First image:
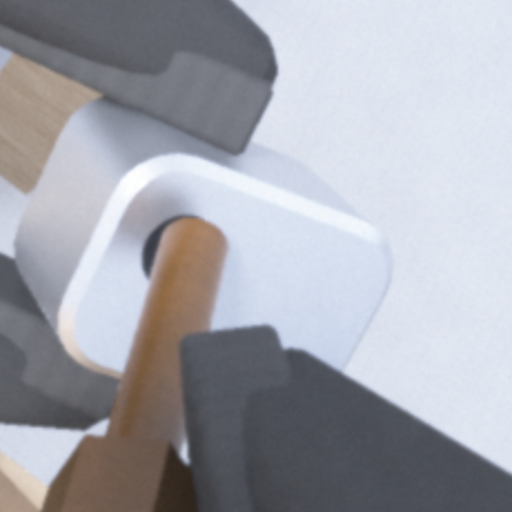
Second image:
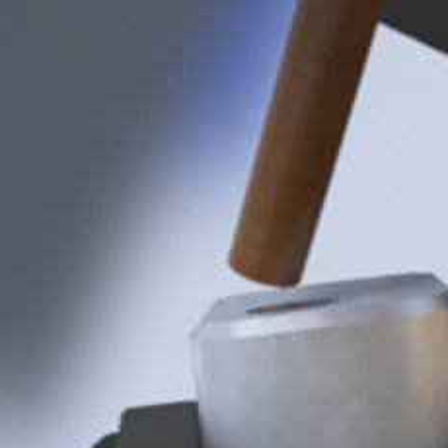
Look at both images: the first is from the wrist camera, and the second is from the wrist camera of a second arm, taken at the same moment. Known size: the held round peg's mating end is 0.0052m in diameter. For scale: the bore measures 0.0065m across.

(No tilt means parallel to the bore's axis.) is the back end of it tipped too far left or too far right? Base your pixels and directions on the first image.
left
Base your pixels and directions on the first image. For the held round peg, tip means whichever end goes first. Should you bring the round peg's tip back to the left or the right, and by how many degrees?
The left, 26.2°
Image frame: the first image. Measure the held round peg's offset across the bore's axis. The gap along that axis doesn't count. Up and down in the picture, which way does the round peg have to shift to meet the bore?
Down
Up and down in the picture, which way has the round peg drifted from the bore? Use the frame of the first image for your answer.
Up
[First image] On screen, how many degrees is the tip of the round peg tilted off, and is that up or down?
12.4°, up
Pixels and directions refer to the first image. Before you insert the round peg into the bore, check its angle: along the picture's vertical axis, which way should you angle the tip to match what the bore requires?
Down
